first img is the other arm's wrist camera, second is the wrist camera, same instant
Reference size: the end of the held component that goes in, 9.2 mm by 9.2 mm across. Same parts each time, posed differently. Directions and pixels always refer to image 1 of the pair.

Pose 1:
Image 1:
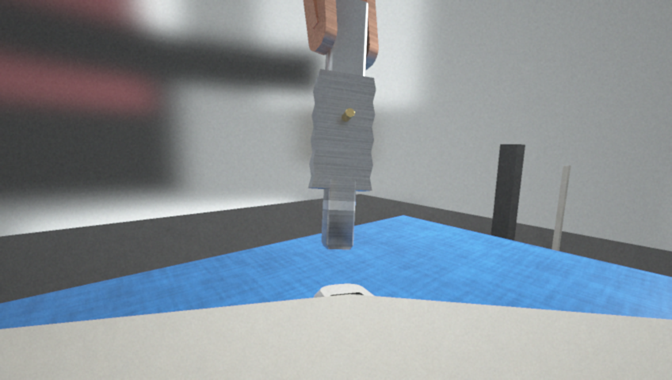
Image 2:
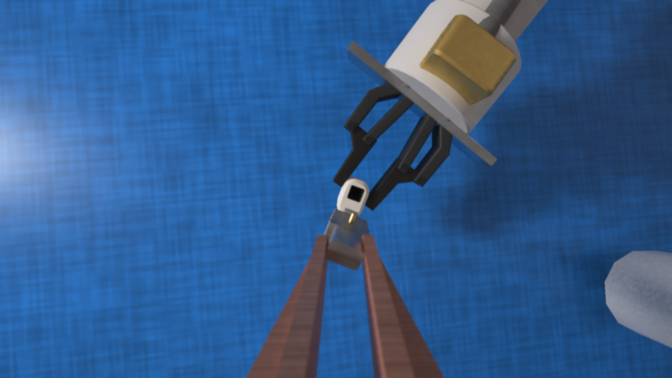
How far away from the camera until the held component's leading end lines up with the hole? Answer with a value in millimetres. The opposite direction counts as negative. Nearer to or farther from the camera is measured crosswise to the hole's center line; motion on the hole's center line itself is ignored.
-13

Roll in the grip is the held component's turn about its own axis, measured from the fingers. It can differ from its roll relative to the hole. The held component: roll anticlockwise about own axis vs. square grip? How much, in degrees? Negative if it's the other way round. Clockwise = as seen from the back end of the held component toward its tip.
-21

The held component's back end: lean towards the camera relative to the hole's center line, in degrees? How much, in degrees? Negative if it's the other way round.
1

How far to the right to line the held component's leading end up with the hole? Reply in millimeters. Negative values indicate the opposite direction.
4

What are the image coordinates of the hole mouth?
[349, 298]

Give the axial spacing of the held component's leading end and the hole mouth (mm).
13 mm

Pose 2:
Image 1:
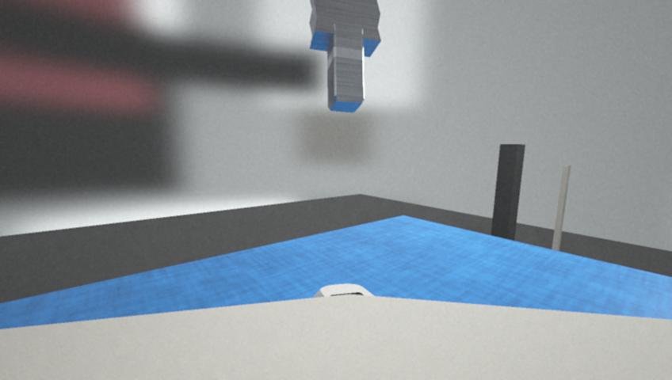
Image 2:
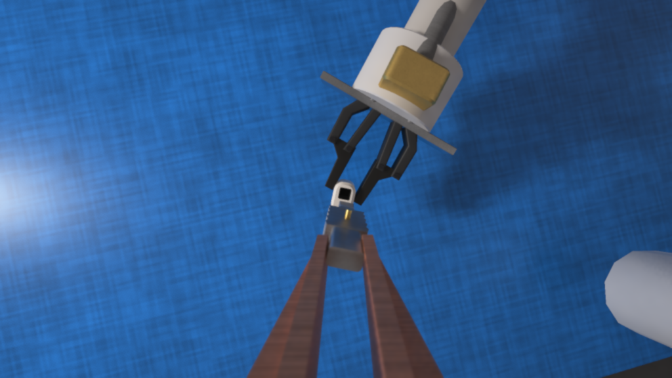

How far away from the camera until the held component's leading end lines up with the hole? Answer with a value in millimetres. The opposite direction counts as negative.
0

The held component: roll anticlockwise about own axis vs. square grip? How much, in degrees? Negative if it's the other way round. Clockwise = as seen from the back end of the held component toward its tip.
-12

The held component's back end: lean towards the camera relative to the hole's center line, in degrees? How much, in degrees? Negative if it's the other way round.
0

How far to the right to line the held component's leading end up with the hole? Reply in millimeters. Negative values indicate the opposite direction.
0

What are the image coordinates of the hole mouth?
[349, 298]

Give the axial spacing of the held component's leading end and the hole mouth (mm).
56 mm

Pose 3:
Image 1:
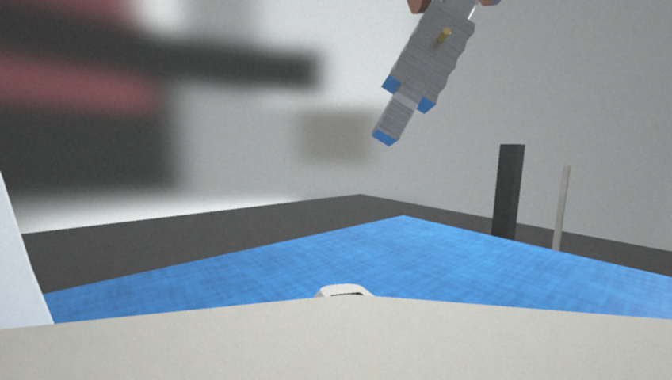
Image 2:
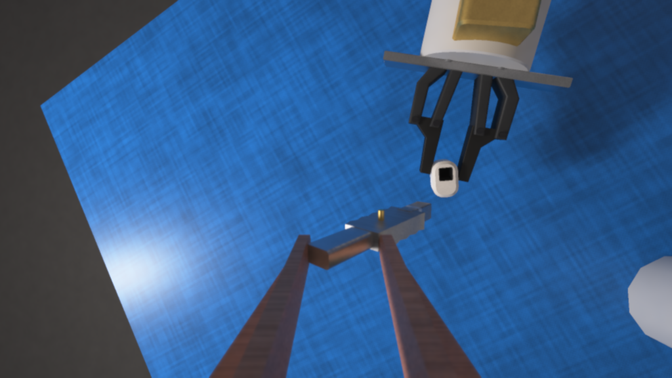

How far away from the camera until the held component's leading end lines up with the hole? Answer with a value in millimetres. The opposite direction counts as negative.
-19

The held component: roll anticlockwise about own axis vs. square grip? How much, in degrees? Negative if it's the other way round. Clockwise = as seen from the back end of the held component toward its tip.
1

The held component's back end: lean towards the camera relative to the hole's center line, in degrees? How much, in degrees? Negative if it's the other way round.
-11

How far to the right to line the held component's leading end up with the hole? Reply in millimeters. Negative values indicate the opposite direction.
-12

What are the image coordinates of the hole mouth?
[349, 298]

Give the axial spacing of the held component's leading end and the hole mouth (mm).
50 mm

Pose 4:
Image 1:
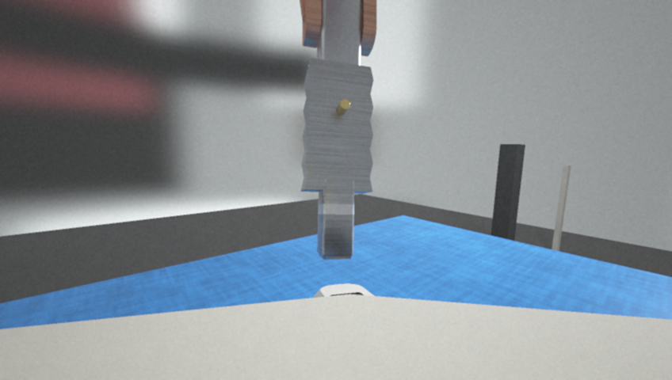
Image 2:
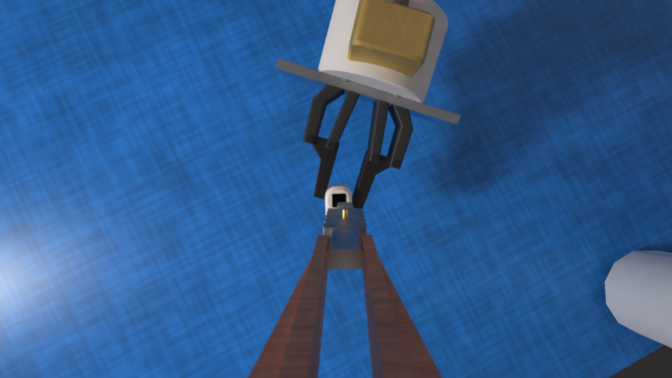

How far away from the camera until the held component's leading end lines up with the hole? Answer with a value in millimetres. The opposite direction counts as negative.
-2

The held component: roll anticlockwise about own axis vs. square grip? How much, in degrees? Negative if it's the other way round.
0

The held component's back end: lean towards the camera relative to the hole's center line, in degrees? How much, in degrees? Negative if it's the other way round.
-1

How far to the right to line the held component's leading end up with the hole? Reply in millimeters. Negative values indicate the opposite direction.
4

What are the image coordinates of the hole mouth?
[349, 298]

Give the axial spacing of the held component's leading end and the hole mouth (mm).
11 mm

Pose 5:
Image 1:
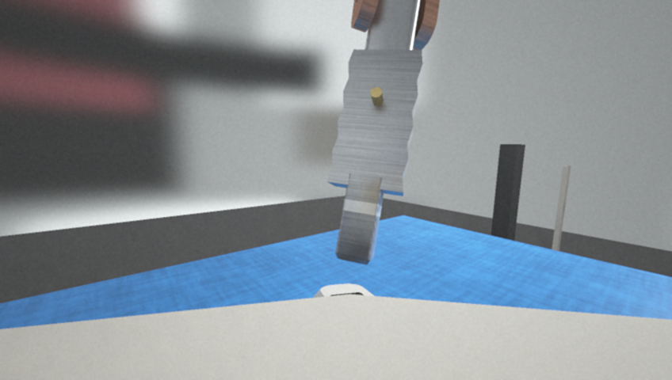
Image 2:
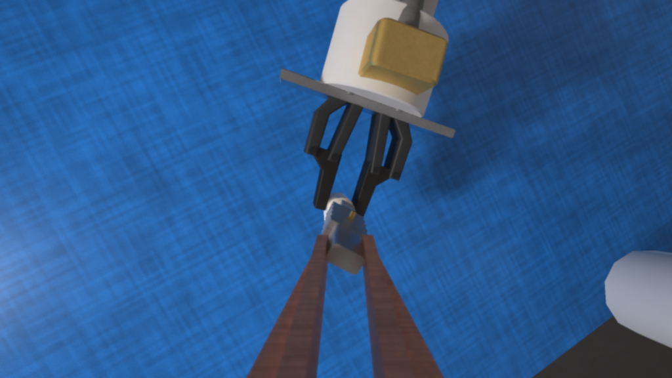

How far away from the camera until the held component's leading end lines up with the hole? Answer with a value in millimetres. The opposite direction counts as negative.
5

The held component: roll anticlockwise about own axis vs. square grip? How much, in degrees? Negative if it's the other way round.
-29

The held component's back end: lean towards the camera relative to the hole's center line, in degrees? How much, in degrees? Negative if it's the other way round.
-2

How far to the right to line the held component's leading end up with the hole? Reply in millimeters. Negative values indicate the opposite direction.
-1

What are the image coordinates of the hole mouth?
[349, 298]

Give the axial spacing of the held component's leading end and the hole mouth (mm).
12 mm
